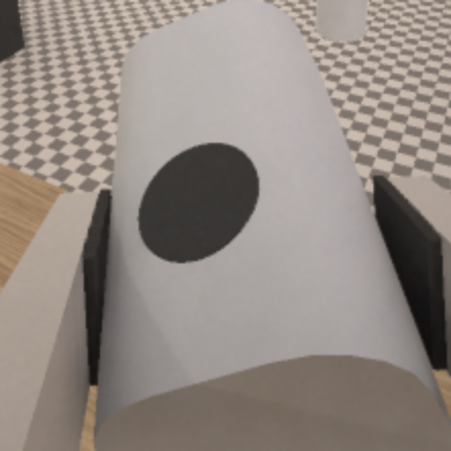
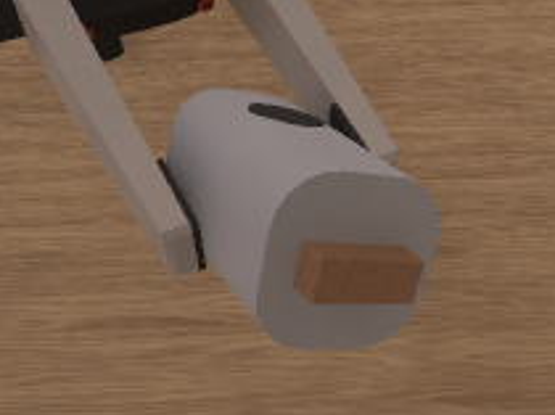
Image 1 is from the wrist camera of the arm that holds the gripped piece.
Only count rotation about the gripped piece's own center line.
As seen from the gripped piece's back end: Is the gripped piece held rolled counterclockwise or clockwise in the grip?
counterclockwise
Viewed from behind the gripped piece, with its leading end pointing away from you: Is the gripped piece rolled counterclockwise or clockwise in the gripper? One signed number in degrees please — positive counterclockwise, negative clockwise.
+24
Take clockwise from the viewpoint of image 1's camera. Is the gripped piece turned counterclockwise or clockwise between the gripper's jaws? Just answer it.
counterclockwise
